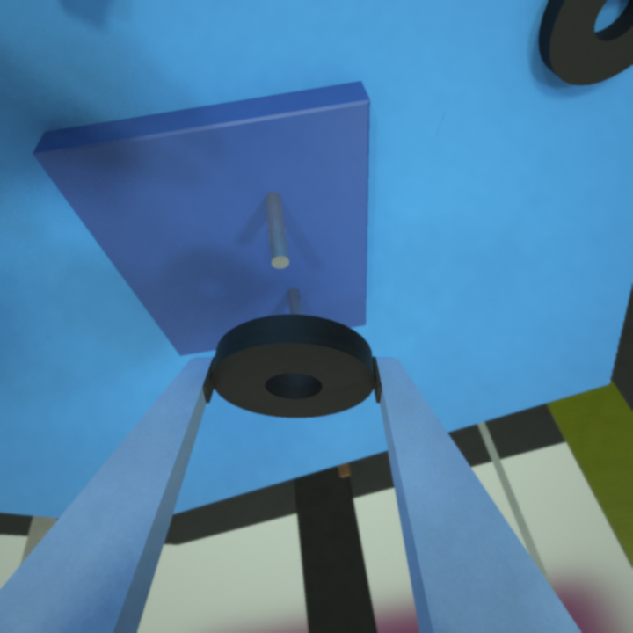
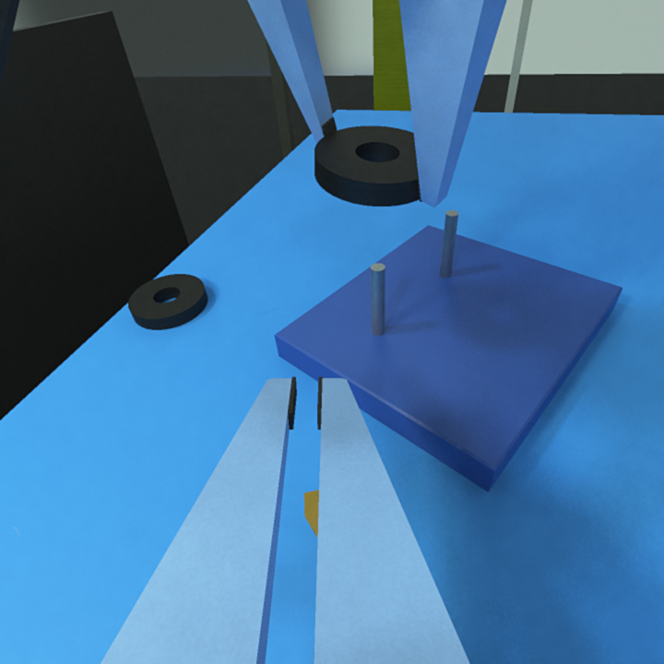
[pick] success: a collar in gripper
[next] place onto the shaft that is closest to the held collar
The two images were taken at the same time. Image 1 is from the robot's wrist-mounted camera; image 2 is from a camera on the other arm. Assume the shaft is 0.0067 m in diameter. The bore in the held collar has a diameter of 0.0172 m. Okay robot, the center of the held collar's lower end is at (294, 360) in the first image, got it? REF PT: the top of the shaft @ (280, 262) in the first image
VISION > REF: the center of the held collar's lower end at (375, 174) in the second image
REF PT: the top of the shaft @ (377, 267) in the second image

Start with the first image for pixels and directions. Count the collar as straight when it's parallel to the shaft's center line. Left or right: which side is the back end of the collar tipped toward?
Left

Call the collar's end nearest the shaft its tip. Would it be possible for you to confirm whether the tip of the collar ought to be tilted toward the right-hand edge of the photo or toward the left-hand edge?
It ought to be tilted toward the left-hand edge.

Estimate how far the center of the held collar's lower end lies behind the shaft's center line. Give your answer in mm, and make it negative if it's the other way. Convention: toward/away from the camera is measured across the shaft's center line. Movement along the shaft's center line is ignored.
0

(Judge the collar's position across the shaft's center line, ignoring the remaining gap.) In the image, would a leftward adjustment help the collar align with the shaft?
Yes

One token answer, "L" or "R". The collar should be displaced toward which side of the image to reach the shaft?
L
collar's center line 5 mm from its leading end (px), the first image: (294, 374)
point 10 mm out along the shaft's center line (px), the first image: (282, 282)
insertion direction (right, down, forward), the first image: [-0.14, -0.79, 0.60]
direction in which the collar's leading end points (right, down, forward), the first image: [0.00, -0.80, 0.60]
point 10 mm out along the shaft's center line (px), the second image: (377, 248)
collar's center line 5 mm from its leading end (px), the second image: (376, 162)
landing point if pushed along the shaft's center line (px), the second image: (376, 266)
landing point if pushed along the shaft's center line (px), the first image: (283, 262)
